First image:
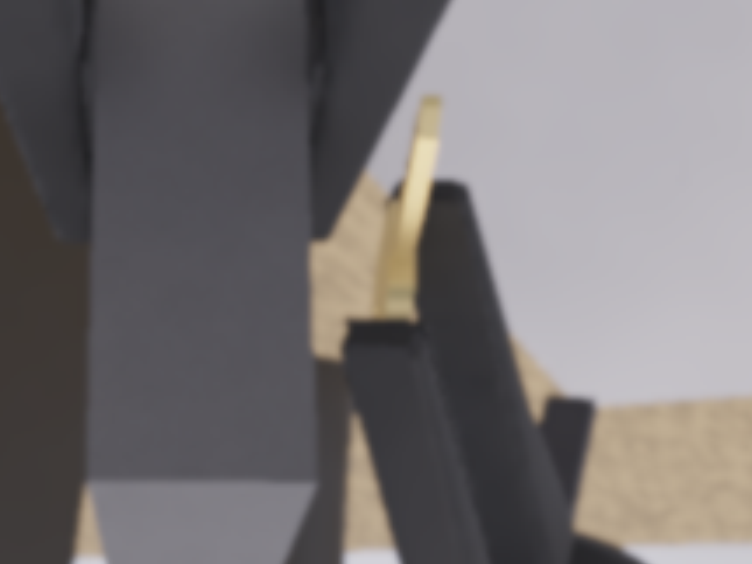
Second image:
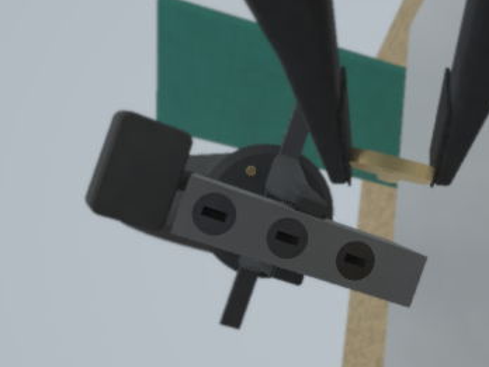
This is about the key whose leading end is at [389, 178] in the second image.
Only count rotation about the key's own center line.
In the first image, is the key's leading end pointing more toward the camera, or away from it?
toward

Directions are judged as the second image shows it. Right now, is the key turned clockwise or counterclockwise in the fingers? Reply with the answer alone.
clockwise

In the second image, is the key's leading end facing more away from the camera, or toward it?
away
